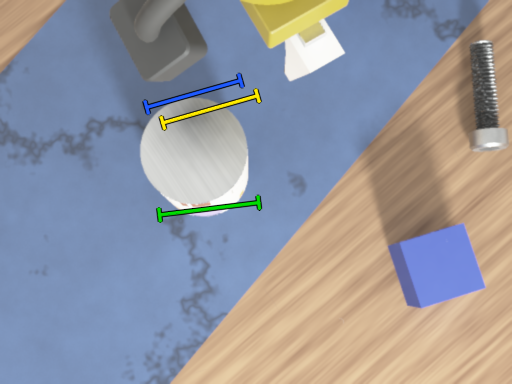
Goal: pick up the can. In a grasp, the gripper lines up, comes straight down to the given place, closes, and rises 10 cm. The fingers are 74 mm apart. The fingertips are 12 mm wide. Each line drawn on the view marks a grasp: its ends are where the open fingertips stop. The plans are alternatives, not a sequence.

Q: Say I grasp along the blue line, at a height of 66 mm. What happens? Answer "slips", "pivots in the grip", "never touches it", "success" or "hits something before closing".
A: never touches it

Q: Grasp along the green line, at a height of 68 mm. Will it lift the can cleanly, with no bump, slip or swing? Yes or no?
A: No

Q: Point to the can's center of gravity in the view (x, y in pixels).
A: (199, 162)
